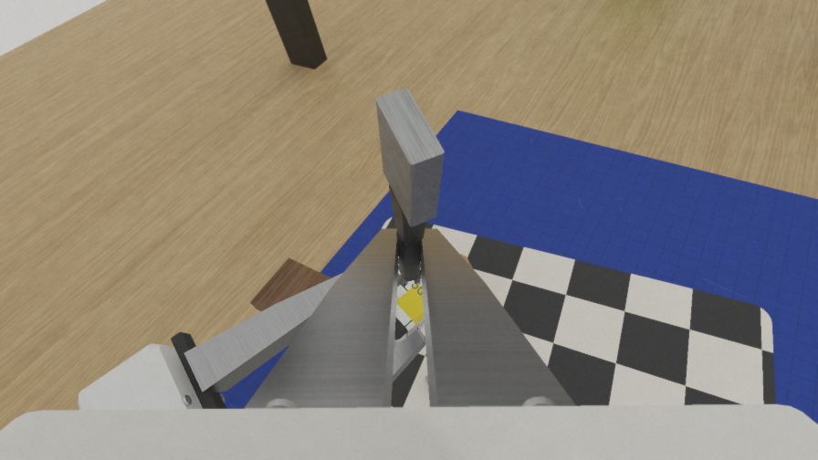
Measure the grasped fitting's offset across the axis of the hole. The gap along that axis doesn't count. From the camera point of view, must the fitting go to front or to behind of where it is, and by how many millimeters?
To behind, 3.7 mm
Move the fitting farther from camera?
Yes
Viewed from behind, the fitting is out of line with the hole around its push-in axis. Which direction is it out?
Clockwise
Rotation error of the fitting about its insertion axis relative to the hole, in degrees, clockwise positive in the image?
+19
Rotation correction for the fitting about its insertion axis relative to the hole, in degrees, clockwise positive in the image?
-19
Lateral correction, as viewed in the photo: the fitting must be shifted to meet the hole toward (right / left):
Left
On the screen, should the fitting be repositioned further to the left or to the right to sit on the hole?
It should be repositioned further to the left.
